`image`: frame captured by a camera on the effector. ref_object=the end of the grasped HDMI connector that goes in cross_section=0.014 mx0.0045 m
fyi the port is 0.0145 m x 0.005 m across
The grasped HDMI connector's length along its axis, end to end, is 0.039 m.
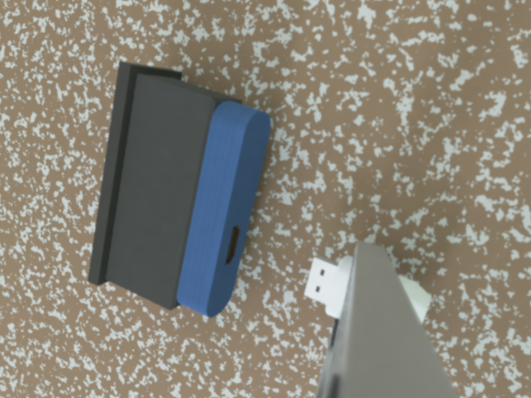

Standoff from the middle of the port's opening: 29.7 mm
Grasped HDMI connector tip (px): (311, 273)
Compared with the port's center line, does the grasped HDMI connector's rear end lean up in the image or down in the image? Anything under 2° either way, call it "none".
none
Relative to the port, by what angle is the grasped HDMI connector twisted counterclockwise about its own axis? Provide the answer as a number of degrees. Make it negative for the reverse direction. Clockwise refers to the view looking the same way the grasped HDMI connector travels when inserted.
3
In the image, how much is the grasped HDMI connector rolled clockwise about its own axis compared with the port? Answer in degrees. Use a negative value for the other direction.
-3
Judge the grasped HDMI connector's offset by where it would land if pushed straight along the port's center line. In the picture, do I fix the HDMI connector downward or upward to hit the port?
Fix it downward in the picture.
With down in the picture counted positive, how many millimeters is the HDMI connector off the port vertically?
-1.1 mm
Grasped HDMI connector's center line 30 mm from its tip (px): (395, 308)
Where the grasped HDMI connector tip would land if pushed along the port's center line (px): (235, 242)
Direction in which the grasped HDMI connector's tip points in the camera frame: [-0.91, -0.33, 0.24]
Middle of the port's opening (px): (233, 244)
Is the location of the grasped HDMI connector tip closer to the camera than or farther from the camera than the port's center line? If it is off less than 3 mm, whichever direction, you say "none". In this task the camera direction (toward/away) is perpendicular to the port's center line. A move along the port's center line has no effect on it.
none
